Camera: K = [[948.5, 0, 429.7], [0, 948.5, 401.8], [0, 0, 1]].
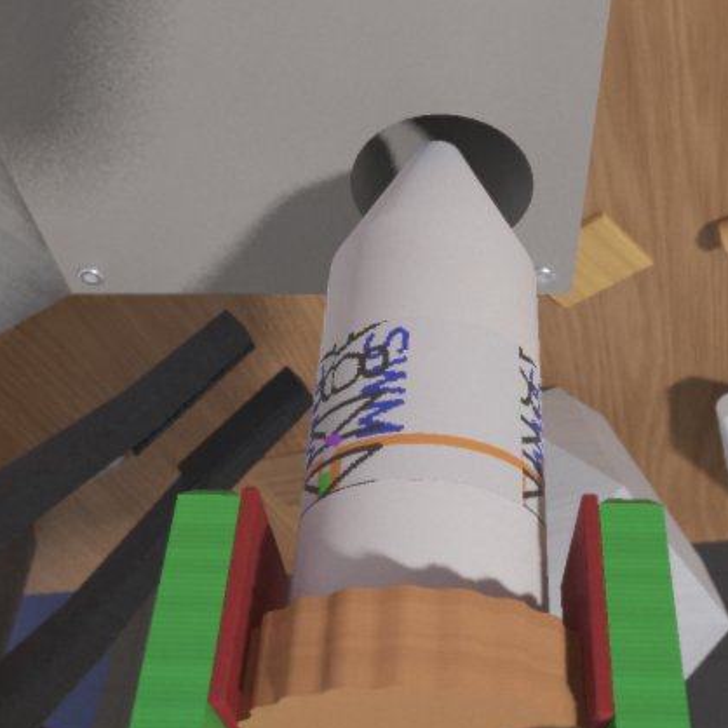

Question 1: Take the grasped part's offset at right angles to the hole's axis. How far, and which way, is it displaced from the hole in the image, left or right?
0.8 mm left

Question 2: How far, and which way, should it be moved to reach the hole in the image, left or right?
0.8 mm right

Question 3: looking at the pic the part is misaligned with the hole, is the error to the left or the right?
to the left

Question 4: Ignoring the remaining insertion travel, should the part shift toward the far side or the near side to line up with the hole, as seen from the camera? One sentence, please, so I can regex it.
It should shift toward the far side.

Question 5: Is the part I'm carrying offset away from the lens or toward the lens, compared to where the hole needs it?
It's offset toward the lens.
